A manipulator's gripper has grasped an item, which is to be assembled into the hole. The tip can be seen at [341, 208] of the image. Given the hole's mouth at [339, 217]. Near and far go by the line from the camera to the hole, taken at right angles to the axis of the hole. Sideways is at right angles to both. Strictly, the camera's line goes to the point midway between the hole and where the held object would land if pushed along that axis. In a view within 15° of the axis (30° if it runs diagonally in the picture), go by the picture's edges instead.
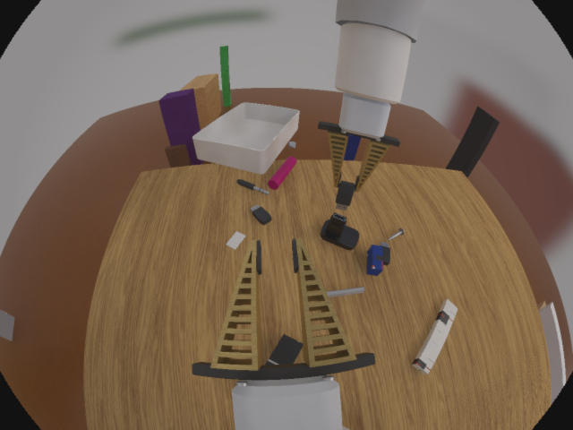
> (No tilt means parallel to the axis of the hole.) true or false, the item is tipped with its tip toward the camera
true

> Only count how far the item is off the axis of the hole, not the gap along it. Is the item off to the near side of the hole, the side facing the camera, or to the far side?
far

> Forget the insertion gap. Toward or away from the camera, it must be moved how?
Toward the camera
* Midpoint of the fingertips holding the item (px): [346, 187]
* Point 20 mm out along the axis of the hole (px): [343, 207]
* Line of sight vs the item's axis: 57.7 degrees
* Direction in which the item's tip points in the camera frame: [-0.07, 0.80, 0.60]
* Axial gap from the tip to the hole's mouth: 12.9 mm
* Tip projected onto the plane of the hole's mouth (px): [338, 214]
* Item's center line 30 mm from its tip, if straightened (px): [347, 192]
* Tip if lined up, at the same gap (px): [341, 211]
